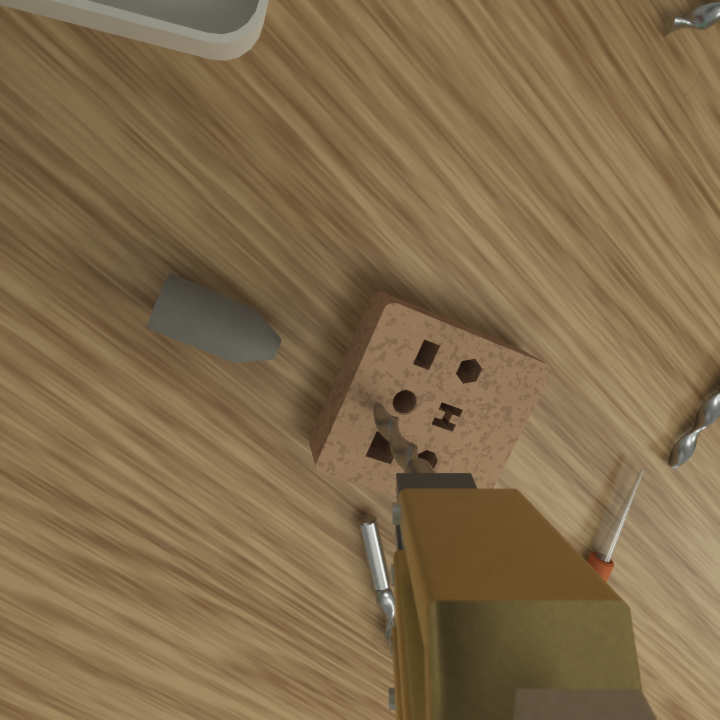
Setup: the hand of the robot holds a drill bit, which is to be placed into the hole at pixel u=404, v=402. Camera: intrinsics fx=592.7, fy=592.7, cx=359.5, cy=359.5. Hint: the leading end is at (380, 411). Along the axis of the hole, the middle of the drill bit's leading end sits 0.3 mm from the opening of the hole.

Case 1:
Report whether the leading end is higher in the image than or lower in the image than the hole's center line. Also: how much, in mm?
3.1 mm lower
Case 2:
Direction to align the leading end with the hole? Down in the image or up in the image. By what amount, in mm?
3.1 mm up
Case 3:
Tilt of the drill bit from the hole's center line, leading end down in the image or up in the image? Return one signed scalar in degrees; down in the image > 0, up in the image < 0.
-2.1
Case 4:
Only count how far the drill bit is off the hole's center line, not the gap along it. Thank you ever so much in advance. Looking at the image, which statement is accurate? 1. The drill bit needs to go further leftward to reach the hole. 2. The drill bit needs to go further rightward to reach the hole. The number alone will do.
2
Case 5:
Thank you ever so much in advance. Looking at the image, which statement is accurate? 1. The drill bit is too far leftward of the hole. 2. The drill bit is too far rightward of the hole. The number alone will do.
1
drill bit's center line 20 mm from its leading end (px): (394, 434)
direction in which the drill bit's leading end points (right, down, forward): [-0.22, -0.32, 0.92]
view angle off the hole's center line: 26.5°
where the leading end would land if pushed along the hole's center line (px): (380, 411)
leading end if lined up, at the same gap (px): (405, 402)
